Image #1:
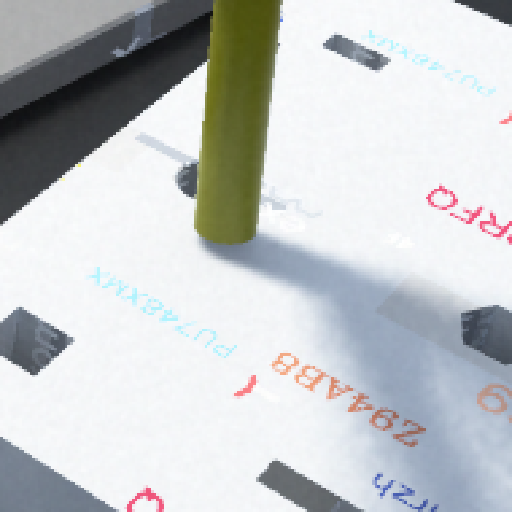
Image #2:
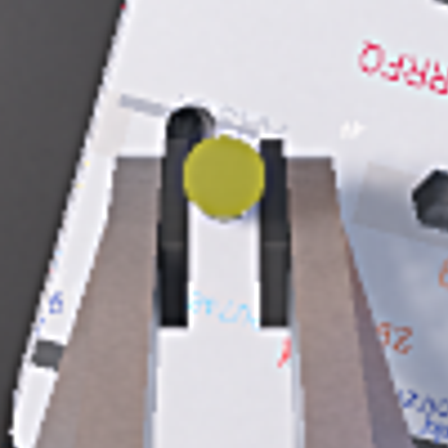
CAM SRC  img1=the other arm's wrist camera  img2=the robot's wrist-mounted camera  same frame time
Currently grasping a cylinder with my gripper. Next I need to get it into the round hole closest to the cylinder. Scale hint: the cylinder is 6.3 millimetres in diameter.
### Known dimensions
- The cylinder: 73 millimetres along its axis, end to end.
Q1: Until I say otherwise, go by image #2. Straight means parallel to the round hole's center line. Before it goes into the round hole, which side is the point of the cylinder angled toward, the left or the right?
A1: It's angled toward the right.
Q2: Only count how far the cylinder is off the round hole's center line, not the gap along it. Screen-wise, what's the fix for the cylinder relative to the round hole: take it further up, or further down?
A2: Take it further up on the screen.
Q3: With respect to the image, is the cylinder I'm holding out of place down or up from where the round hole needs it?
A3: down
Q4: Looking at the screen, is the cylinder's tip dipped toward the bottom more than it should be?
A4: Yes
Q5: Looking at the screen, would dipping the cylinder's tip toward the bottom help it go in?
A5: No
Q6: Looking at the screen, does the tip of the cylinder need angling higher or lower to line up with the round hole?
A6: Higher
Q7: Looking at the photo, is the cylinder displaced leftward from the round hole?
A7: No
